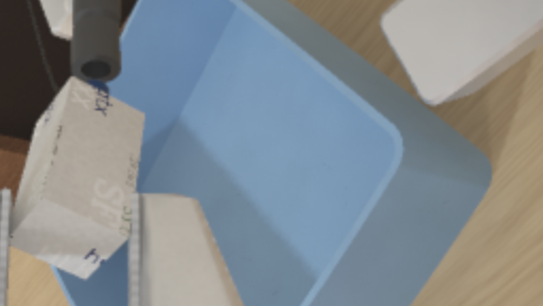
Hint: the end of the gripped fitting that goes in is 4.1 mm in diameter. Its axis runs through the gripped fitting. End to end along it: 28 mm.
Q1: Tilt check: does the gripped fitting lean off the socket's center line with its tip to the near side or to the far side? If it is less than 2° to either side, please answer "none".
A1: Far side
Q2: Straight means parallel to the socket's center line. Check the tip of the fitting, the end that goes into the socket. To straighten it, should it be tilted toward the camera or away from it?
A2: Toward the camera
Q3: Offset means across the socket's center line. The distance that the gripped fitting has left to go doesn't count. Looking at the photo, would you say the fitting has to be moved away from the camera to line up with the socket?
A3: No
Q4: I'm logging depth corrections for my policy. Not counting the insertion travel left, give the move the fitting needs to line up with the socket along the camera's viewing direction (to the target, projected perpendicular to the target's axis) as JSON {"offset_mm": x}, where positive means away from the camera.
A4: {"offset_mm": -2.1}
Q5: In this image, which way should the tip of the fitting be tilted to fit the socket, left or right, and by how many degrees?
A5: Left, 7 degrees
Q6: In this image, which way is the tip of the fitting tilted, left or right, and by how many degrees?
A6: Right, 7 degrees
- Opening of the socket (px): (96, 69)
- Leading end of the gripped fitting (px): (95, 90)
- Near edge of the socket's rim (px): (96, 60)
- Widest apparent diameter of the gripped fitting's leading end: 29 px
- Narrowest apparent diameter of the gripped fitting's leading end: 22 px
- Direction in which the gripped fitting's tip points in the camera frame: [0.15, -0.62, 0.77]
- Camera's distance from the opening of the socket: 11.8 cm
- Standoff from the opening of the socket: 2.2 mm
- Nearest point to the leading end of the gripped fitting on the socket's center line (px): (95, 82)
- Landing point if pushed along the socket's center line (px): (95, 78)
